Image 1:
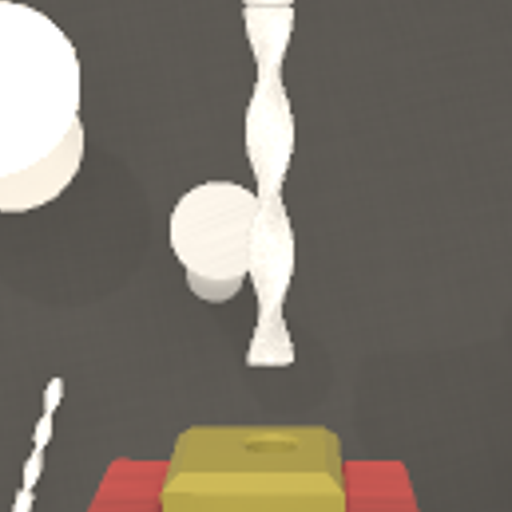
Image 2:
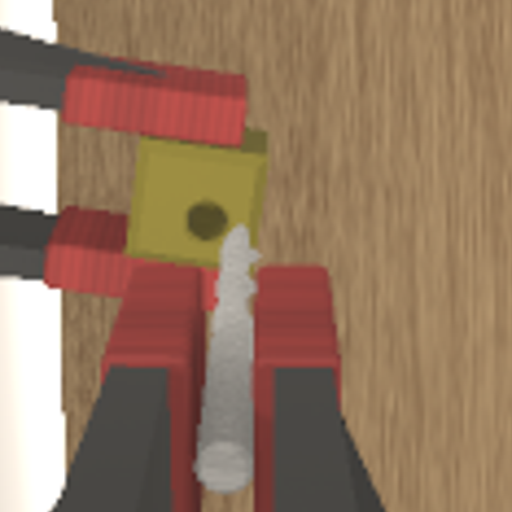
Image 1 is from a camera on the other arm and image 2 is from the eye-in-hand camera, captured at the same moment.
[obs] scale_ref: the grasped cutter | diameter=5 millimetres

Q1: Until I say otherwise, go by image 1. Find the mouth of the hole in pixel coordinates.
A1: (271, 443)

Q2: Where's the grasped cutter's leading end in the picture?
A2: (270, 362)

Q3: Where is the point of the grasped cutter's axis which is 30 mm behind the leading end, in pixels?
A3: (269, 80)

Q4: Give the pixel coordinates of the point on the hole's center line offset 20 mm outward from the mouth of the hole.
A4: (270, 255)

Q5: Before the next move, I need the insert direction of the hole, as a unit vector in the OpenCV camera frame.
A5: [0.00, 1.00, 0.03]

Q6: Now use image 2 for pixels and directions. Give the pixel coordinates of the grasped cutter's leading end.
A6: (241, 242)

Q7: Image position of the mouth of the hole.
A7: (206, 222)

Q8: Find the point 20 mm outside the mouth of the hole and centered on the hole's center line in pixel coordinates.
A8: (199, 266)

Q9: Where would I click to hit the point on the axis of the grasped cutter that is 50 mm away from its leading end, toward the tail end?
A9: (230, 388)

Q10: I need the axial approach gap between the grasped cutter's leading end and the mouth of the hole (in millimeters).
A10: 7.6 mm

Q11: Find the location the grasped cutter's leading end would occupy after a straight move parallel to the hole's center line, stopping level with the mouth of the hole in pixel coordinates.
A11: (242, 226)

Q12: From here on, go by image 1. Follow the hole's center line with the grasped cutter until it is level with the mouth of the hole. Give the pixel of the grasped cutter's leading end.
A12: (270, 429)

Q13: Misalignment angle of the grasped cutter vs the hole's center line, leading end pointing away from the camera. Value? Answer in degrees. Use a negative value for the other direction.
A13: 0
